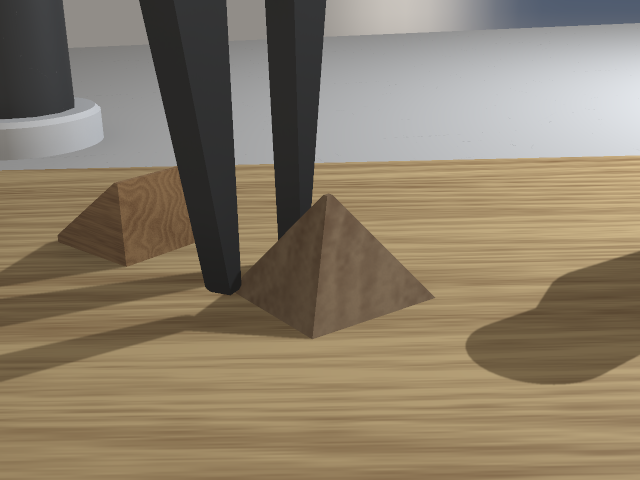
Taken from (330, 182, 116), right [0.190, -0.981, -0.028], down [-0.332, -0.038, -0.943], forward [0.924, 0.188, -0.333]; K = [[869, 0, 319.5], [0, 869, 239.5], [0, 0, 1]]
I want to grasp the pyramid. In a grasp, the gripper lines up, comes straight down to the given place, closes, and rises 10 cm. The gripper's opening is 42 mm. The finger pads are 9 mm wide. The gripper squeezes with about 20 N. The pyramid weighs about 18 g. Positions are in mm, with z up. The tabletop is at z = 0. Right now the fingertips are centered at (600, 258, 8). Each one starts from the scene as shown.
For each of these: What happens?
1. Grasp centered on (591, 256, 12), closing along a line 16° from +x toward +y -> It slips out of the fingers as they lift.
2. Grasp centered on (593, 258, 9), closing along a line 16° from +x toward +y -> It slips out of the fingers as they lift.
